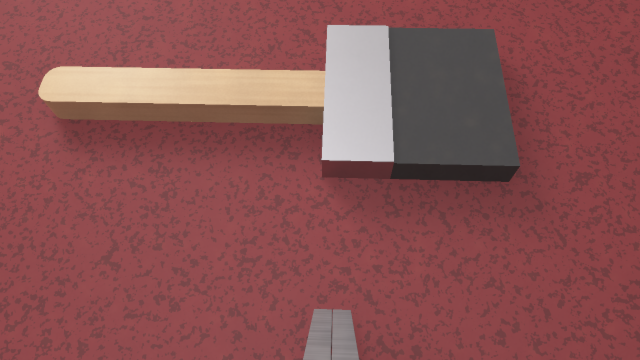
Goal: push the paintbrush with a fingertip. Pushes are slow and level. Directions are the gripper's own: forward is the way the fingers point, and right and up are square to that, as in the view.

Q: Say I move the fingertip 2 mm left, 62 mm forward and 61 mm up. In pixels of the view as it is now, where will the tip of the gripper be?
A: (332, 102)

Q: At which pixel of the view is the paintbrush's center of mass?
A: (334, 97)

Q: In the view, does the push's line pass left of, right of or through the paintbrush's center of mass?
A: Through it

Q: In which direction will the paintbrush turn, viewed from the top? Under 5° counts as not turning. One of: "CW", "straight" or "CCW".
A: straight

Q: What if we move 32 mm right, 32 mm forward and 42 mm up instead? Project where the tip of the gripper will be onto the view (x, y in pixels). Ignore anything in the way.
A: (428, 173)
